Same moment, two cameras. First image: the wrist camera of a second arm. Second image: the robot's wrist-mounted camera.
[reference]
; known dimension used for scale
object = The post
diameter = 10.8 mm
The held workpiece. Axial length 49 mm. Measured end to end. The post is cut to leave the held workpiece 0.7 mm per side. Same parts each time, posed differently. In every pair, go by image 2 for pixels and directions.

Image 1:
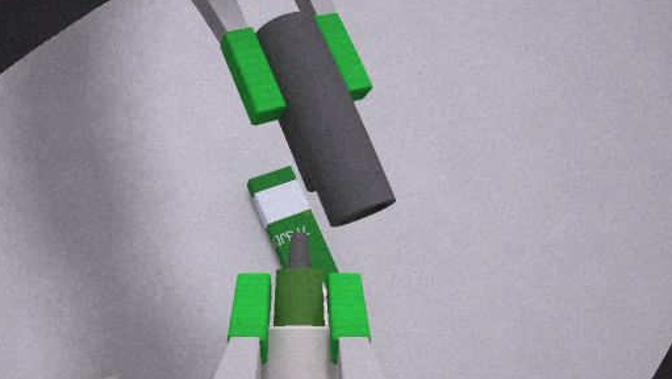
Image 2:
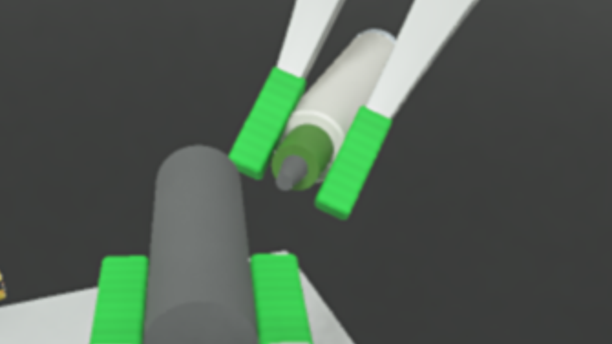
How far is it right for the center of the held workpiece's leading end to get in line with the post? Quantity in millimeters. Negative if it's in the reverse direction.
+15.3
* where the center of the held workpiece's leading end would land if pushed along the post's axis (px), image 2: (208, 172)
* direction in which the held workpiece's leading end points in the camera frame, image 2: [-0.01, -0.60, 0.80]

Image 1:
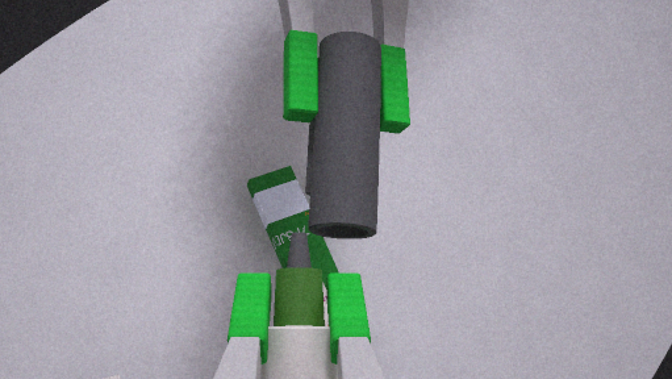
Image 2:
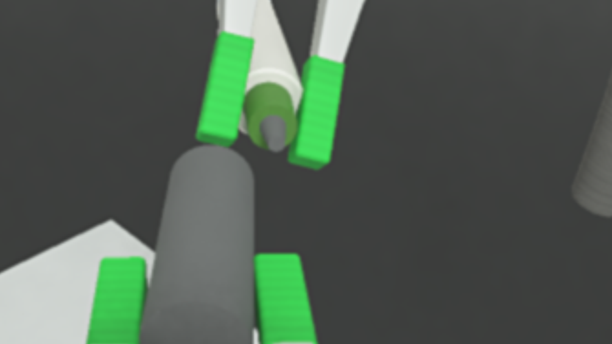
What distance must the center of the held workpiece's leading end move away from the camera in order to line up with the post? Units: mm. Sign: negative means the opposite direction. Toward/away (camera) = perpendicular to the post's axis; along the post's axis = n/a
-5.2
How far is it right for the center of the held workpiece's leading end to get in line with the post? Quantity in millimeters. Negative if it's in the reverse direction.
+13.1
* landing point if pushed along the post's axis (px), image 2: (211, 177)
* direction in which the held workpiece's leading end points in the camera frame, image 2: [0.06, -0.60, 0.80]

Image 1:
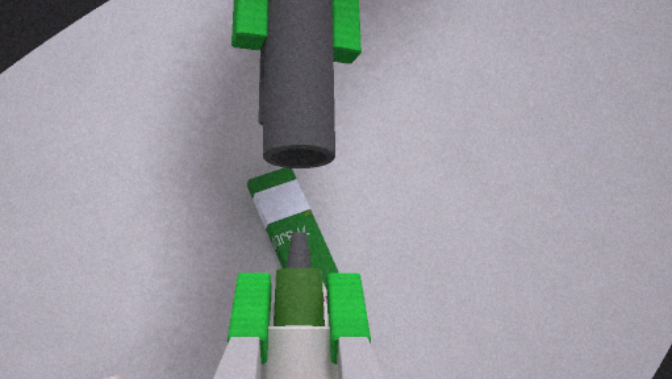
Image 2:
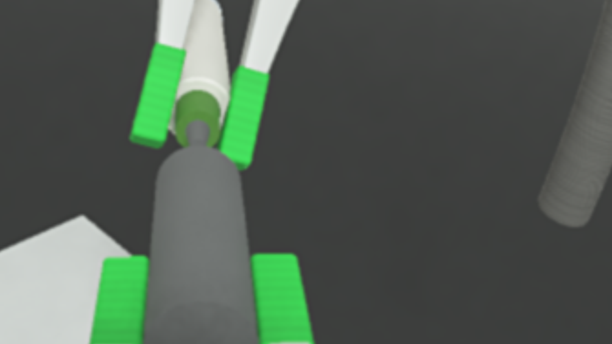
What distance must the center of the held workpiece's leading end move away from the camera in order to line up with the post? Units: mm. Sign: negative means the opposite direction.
0.0
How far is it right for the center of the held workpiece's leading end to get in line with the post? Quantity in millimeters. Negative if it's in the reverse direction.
0.0
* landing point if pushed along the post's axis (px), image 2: (198, 146)
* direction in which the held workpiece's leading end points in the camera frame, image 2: [-0.01, -0.60, 0.80]

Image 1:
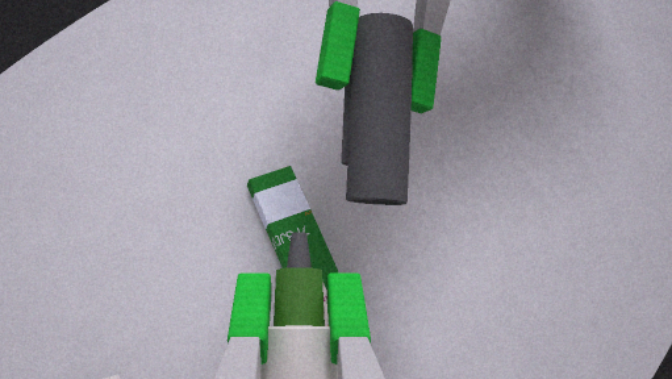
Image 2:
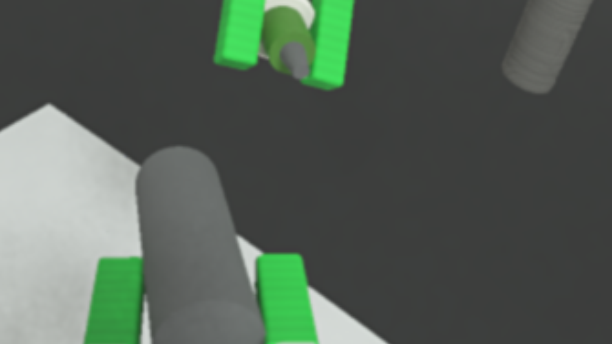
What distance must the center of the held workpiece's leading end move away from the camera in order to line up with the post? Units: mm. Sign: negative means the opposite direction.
-8.4
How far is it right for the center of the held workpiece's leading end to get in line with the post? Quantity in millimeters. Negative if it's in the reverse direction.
+29.1
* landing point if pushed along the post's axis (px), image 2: (170, 146)
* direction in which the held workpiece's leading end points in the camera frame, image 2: [-0.11, -0.59, 0.80]

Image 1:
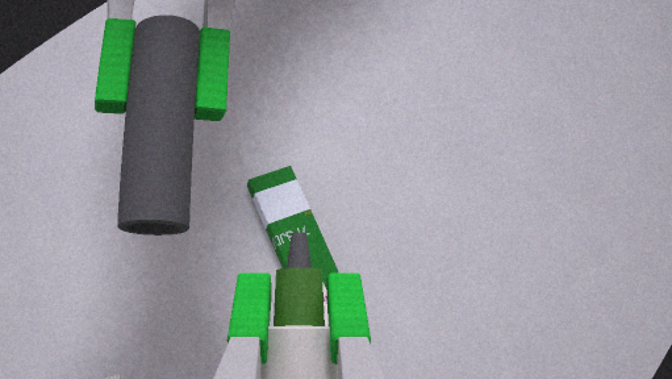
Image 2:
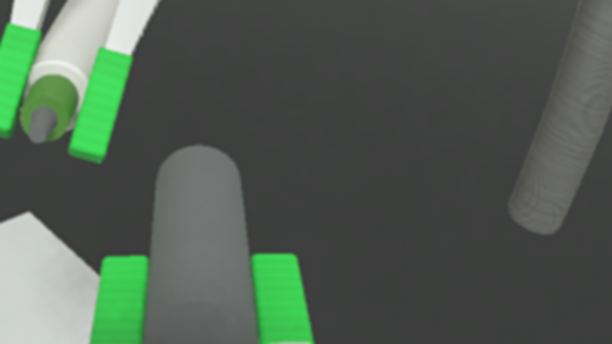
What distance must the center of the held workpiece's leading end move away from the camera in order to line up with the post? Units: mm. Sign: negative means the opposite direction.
-3.0
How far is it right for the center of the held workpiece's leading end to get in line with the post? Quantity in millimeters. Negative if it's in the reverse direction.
-31.7
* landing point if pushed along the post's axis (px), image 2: (198, 179)
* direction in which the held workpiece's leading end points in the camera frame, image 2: [-0.01, -0.60, 0.80]

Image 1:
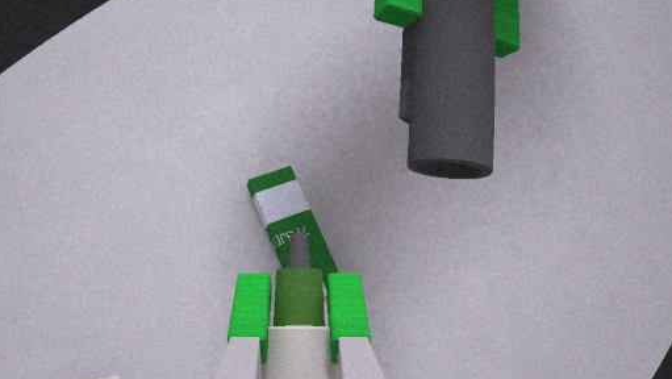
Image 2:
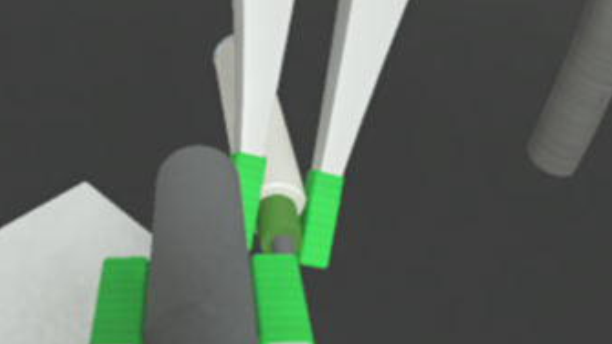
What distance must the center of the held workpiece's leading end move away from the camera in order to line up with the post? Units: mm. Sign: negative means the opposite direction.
+31.4
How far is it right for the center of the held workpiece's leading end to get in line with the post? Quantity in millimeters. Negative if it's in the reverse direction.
+15.1
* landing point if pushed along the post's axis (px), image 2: (196, 160)
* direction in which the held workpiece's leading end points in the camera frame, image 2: [-0.01, -0.60, 0.80]
